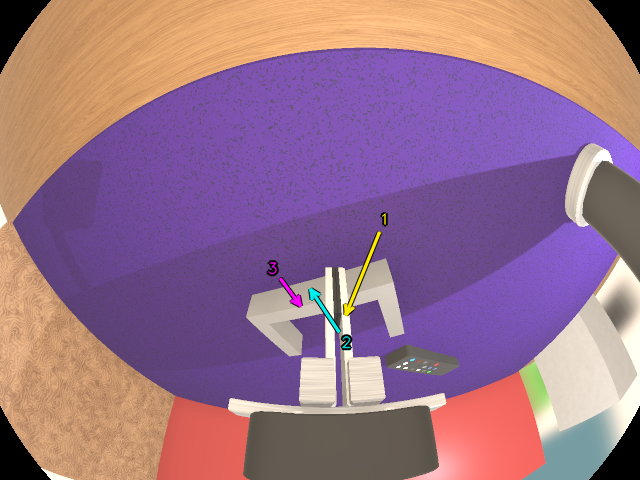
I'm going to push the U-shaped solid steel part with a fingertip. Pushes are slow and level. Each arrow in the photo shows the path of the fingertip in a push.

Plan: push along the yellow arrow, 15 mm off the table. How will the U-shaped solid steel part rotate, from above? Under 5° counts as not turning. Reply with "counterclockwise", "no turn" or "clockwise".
clockwise
